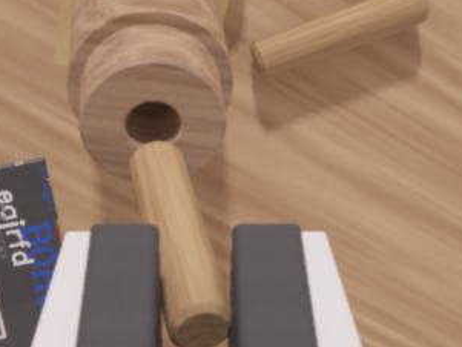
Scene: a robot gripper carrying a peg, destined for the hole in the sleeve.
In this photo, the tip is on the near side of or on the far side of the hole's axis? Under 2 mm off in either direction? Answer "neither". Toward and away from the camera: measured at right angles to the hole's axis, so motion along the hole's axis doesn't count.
neither

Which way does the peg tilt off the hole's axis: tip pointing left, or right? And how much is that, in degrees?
7° left

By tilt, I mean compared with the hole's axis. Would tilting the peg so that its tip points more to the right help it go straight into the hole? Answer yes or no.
yes

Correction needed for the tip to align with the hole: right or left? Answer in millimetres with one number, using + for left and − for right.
0.0
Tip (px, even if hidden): x=155, y=161
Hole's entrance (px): x=153, y=126
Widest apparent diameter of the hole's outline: 56 px
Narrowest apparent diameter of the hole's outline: 47 px
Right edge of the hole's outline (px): x=181, y=124
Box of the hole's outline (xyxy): [125, 102, 181, 149]
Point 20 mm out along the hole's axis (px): x=159, y=214
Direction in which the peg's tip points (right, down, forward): [-0.18, -0.62, 0.76]
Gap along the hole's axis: 8.6 mm
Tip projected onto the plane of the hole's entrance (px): x=153, y=126
